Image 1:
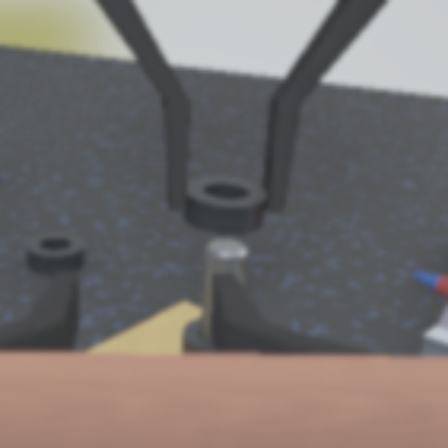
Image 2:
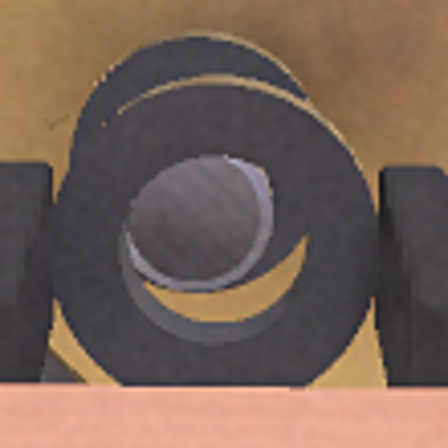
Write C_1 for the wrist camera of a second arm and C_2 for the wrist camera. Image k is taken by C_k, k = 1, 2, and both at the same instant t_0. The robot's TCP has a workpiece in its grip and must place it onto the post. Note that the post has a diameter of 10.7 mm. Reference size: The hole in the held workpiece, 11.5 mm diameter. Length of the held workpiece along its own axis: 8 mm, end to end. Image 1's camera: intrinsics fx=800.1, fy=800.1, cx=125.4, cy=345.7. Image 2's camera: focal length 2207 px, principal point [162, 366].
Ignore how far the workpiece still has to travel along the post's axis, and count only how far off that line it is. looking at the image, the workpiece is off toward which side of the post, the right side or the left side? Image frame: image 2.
the right side
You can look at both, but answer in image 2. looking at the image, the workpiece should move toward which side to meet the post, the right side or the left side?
the left side
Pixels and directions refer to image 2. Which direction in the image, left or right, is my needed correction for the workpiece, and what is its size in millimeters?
Left, 1.6 mm
